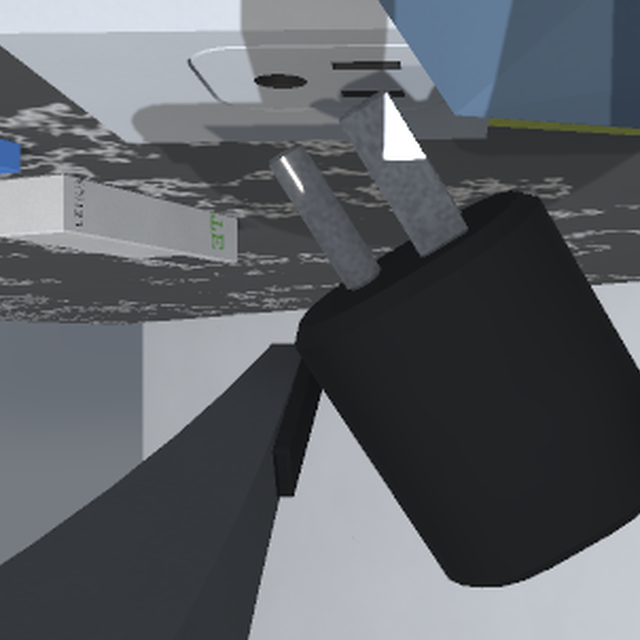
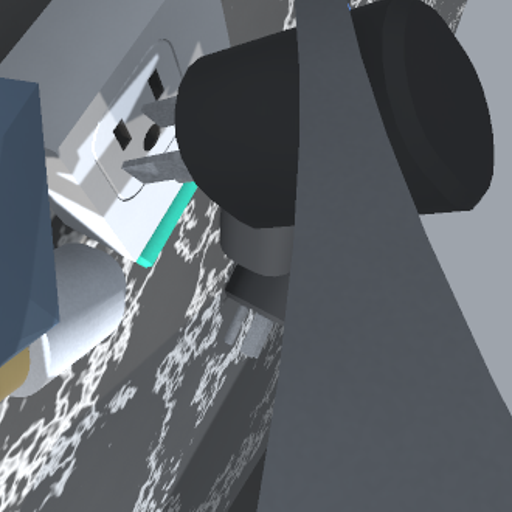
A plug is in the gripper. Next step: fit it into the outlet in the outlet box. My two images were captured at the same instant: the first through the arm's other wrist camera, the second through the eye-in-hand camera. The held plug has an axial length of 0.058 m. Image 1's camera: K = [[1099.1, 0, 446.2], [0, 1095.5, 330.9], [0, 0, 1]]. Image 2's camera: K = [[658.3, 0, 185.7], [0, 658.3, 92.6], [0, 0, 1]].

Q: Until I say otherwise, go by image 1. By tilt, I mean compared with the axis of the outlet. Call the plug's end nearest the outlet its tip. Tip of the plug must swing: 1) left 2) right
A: 2

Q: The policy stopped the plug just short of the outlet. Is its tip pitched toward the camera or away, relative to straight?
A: Its tip is pitched toward the camera.

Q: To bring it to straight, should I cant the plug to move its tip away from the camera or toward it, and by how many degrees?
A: Tip away from the camera, 14.5°

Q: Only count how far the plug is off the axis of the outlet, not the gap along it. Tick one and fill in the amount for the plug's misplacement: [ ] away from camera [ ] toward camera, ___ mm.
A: Toward camera, 5.6 mm
